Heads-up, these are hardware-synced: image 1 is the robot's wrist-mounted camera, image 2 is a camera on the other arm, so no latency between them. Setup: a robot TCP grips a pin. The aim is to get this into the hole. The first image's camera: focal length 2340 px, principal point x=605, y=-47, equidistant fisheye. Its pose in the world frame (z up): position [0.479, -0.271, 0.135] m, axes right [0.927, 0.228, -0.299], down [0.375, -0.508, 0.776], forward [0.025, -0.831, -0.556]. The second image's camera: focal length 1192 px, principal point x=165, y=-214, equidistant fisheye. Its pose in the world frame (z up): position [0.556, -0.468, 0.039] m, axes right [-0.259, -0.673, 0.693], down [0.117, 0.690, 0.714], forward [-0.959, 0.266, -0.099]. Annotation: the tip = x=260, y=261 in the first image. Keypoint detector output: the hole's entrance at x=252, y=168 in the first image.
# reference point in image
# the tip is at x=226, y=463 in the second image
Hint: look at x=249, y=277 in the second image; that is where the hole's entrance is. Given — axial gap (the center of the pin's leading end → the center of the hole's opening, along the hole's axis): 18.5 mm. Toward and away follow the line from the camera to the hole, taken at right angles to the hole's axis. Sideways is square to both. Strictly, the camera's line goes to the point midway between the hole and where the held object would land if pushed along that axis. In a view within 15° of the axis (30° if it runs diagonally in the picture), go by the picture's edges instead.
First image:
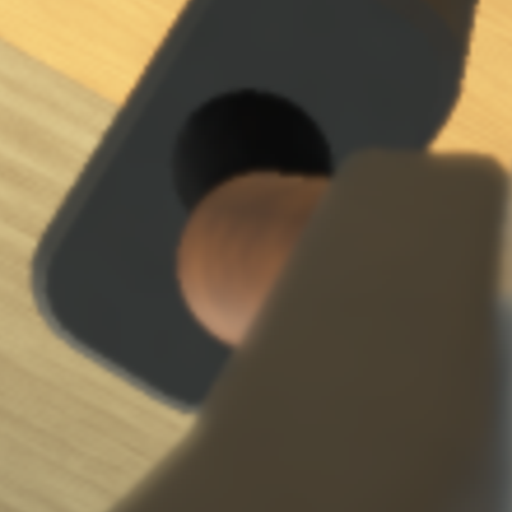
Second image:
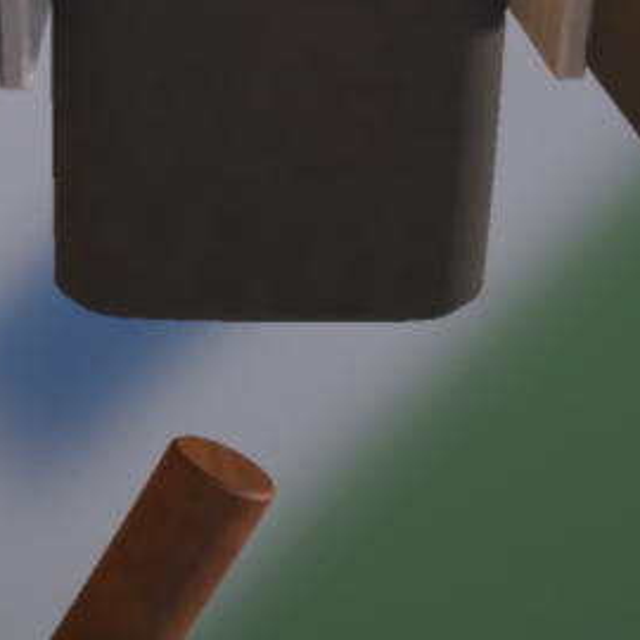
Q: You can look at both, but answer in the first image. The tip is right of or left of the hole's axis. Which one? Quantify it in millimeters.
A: 2.8 mm right

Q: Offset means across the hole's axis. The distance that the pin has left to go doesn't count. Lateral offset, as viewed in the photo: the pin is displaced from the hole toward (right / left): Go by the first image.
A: Right

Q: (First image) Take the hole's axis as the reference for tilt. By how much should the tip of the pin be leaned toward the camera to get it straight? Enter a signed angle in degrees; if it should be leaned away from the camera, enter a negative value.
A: 25°

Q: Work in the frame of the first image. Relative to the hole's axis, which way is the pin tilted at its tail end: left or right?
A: Right

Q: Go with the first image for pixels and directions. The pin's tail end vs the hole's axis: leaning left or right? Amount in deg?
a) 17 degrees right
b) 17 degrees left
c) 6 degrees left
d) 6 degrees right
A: a
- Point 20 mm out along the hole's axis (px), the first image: x=208, y=265
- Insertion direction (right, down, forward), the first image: [-0.01, -0.21, 0.98]
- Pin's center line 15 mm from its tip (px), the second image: x=149, y=587
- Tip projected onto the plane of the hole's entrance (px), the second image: x=232, y=290
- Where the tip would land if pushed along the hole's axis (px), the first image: x=295, y=172
